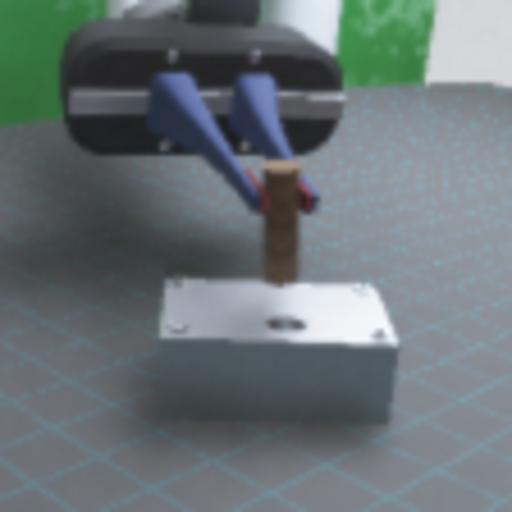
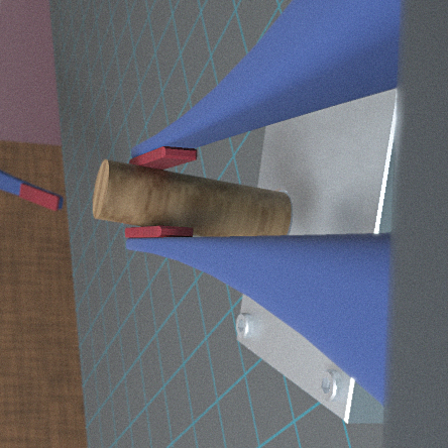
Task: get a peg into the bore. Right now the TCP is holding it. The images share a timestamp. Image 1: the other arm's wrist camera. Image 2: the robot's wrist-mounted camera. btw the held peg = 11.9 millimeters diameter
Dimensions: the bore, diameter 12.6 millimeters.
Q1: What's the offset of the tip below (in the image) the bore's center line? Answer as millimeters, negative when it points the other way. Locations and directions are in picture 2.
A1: 0.7
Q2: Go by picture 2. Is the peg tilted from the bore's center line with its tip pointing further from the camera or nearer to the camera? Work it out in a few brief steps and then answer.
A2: Tip at [277, 220]
30 mm back along its center line: [140, 195]
If it were straight, that would be at [140, 210]
The difference has a component of 2.6 px further from the camera
At about 1.59 px/mm, that's 2.6 / 1.59 = 1.6 mm
Its back end leans asin(1.6 / 30) = 3° that way, so its tip points nearer to the camera
=> Nearer
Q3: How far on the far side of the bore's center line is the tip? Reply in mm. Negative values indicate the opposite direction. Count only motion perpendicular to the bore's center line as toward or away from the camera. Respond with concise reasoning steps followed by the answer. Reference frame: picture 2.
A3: Picture 2: tip at [277, 220], bore at [278, 217]
Picture 1: tip at [280, 279], bore at [286, 323]
Let g be the gap along the axis, d the offset away from picture 2's camera, and s the offset downward in picture 2
s ≈ 0.7 mm
In picture 2 it looks 0.1 mm out along the axis: 0.88 g + 0.47 d = 0.1
In picture 1 it looks 14.1 mm out along the axis: 0.93 g - 0.36 d + 0.09 s = 14.1
Solving: g = 8.8 mm, d = -16.3 mm
=> -16.3
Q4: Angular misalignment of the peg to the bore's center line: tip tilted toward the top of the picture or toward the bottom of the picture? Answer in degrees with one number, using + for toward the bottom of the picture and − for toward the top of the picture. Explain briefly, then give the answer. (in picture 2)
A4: Tip at [277, 220]
30 mm back along its center line: [140, 195]
If it were straight, that would be at [140, 210]
The difference has a component of 14.8 px toward the top of the picture
At about 5.02 px/mm, that's 14.8 / 5.02 = 2.9 mm
Its back end leans asin(2.9 / 30) = 6° that way, so its tip points toward the bottom of the picture
=> 6
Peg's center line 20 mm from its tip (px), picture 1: [280, 221]
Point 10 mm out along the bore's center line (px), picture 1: [289, 293]
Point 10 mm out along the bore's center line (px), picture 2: [238, 214]
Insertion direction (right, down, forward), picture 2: [0.96, 0.06, 0.26]
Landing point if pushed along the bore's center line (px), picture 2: [315, 223]
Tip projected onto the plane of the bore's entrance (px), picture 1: [278, 304]
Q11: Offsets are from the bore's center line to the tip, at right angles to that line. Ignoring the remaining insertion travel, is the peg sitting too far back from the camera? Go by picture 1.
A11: Yes.
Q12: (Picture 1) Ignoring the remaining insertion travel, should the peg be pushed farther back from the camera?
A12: No.
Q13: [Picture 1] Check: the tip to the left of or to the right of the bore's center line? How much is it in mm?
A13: Left, 3.1 mm
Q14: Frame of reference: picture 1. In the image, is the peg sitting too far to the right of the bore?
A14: No
